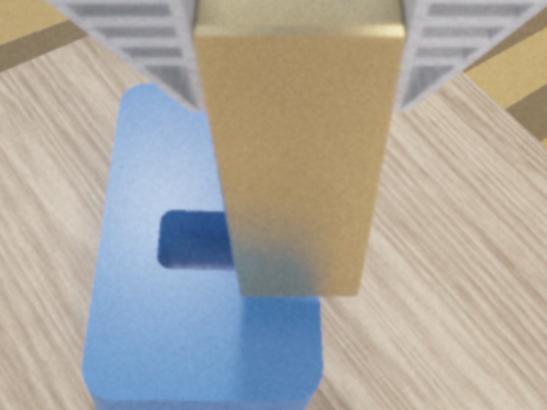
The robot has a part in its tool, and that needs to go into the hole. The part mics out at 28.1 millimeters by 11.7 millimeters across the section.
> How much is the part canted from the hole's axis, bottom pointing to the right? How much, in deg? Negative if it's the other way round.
8
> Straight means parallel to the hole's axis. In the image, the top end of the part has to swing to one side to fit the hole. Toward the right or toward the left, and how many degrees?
Toward the right, 8°
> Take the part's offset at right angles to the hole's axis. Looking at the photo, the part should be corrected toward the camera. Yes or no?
No
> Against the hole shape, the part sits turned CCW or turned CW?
CW
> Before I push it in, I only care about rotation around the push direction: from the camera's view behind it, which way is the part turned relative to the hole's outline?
Clockwise
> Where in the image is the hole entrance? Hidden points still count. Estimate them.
x=223, y=240
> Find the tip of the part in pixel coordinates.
x=299, y=275
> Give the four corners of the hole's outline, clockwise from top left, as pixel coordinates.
x=161, y=208, x=286, y=213, x=288, y=272, x=155, y=268
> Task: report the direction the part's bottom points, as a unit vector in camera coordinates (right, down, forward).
[0.00, 0.56, 0.83]
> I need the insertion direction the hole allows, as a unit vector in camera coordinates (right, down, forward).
[-0.14, 0.55, 0.82]
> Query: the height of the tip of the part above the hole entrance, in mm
11.0
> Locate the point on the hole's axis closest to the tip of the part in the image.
x=225, y=220
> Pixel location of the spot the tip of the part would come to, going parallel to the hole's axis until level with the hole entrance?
x=293, y=292
